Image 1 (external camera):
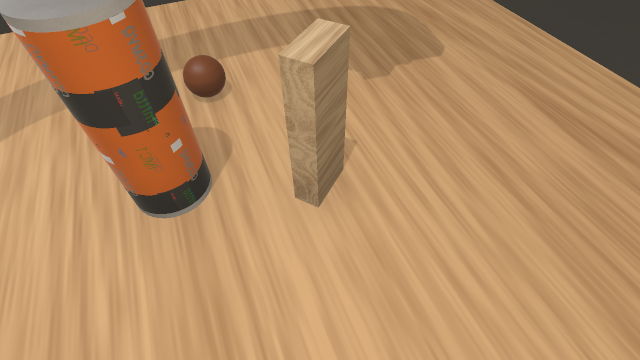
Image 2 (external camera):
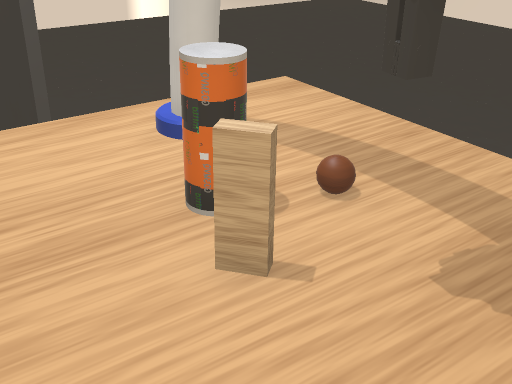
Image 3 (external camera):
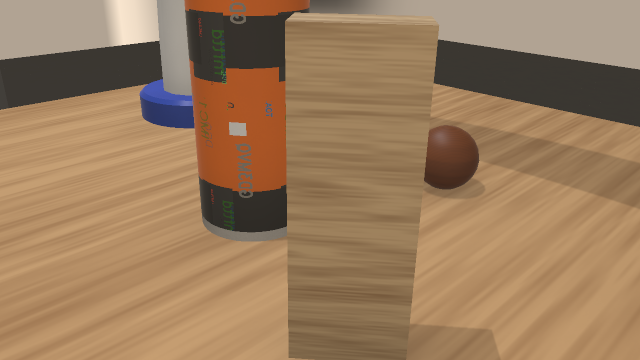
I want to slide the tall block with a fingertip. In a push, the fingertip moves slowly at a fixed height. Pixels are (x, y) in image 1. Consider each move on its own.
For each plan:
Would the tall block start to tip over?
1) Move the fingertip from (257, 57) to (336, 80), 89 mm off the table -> Yes.
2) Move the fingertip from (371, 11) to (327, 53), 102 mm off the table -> Yes.
